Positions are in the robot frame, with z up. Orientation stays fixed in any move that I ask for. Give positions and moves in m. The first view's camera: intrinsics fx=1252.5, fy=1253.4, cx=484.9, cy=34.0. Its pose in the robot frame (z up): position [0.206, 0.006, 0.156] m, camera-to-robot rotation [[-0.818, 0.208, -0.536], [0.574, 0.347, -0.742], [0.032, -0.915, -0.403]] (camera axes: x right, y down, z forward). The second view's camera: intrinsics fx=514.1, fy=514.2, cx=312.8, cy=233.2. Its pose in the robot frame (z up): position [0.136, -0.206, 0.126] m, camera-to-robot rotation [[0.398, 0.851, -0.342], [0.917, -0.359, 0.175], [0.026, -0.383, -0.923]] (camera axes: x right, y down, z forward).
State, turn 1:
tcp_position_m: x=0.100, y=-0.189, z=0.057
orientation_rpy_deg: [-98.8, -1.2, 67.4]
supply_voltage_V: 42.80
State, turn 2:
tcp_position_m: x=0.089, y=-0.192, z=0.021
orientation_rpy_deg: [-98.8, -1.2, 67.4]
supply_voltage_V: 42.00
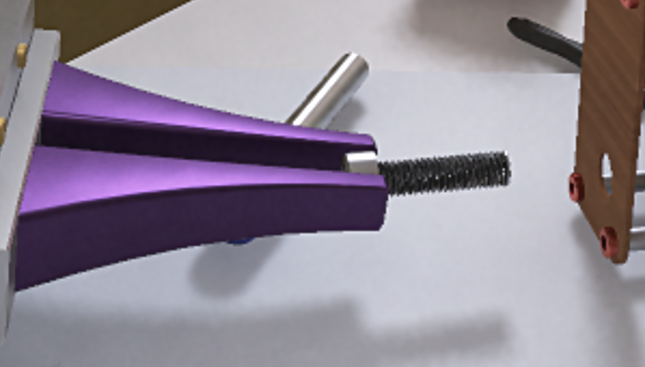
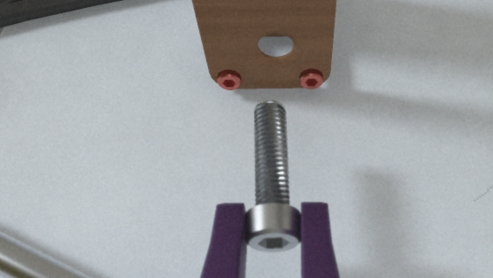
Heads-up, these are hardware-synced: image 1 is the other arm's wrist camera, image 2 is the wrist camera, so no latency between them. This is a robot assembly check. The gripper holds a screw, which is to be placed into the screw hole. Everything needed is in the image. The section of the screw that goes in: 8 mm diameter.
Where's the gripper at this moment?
x=0.089, y=-0.192, z=0.021
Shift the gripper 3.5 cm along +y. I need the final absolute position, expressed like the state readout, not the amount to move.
x=0.089, y=-0.157, z=0.021
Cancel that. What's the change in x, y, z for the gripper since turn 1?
x=-0.011, y=-0.003, z=-0.036
